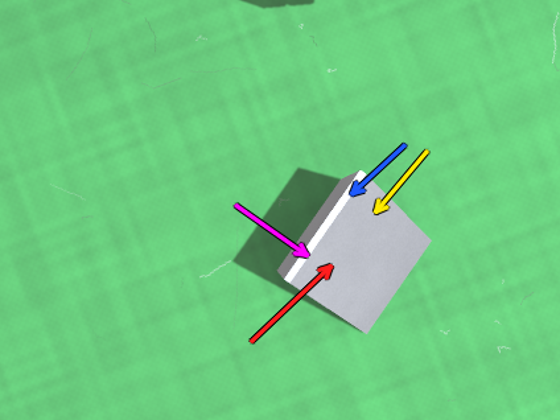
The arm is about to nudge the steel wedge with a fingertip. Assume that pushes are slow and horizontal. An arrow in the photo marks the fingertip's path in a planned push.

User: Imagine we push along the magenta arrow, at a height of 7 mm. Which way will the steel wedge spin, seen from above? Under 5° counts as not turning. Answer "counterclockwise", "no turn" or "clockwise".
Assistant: counterclockwise
